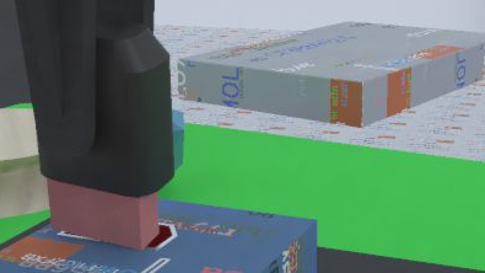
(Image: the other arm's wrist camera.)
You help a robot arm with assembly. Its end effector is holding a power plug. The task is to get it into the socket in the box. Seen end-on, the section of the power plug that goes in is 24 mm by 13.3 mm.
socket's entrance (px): (123, 230)
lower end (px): (111, 226)
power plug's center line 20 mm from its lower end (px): (105, 148)
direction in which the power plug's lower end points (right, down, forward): [0.01, 0.92, 0.39]
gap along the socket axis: 2.3 mm
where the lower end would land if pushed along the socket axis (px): (111, 235)
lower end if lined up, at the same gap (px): (123, 221)

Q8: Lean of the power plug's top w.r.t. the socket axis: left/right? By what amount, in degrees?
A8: 1° left

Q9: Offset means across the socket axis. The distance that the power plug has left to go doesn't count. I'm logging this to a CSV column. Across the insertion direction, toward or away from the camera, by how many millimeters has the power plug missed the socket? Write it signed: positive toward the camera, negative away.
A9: 2.8

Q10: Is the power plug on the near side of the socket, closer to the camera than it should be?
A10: Yes

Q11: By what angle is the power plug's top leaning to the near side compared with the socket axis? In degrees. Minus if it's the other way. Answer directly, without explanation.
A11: 10
